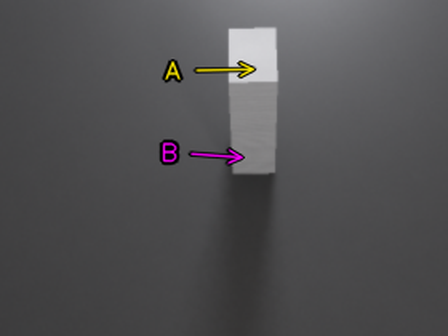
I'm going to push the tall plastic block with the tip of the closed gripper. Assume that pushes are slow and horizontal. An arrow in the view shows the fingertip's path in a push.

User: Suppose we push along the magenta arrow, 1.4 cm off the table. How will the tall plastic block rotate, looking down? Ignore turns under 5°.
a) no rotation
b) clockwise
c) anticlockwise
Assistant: c
